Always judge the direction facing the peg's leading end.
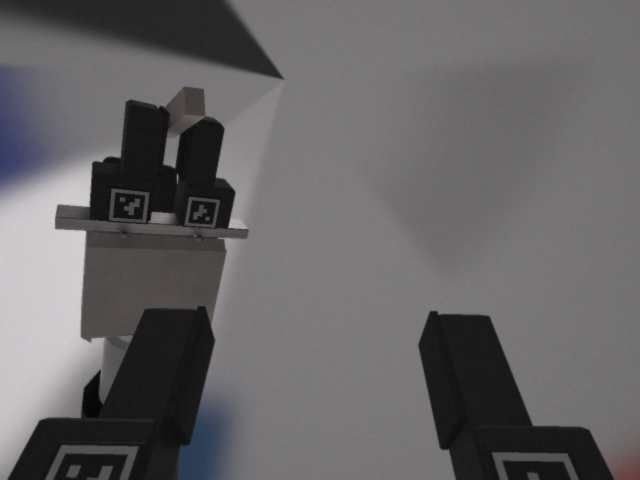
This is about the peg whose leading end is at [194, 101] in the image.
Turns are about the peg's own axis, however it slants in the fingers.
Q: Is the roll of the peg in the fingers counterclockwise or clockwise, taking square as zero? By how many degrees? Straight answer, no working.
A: 7° counterclockwise

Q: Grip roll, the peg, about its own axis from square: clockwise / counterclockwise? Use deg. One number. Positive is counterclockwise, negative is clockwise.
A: +7
